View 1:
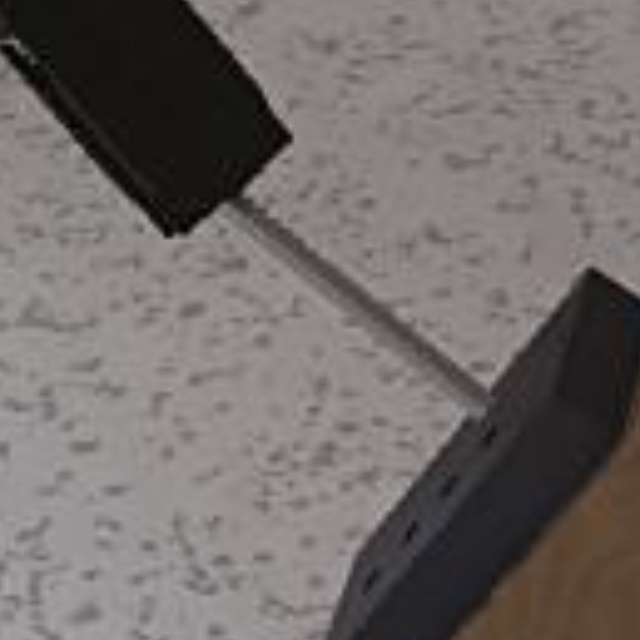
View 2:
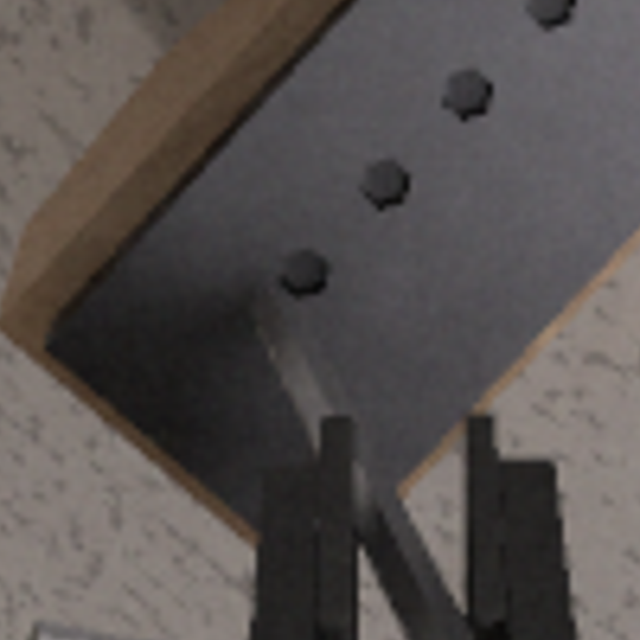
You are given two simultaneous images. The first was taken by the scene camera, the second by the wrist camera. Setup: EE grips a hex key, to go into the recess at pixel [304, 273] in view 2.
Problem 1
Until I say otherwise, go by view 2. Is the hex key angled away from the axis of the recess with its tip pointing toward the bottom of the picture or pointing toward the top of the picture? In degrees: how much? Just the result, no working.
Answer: 7° up
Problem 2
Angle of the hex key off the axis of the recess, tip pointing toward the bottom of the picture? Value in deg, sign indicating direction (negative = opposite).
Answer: -7
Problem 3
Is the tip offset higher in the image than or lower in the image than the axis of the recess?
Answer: Lower
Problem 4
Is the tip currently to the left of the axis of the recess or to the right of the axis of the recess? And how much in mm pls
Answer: 1.9 mm left
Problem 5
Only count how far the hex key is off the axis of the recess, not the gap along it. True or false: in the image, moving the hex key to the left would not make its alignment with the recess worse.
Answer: False
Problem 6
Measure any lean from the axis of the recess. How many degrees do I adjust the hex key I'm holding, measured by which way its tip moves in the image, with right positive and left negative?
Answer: 8°
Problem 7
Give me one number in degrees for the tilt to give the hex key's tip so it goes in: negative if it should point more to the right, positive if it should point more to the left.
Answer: -8°
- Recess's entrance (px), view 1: [488, 437]
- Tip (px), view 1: [490, 411]
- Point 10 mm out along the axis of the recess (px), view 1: [404, 384]
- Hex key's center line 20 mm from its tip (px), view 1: [333, 284]
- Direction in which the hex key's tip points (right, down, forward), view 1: [0.78, 0.62, -0.05]
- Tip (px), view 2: [275, 310]
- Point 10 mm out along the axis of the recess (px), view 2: [309, 303]
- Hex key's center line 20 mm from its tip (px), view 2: [330, 421]
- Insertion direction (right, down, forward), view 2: [-0.06, -0.22, 0.97]
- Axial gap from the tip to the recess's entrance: 1.5 mm
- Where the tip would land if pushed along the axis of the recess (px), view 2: [274, 306]
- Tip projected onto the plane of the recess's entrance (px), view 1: [503, 419]
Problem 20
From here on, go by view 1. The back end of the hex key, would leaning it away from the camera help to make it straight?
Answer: No
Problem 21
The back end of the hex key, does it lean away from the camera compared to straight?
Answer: Yes
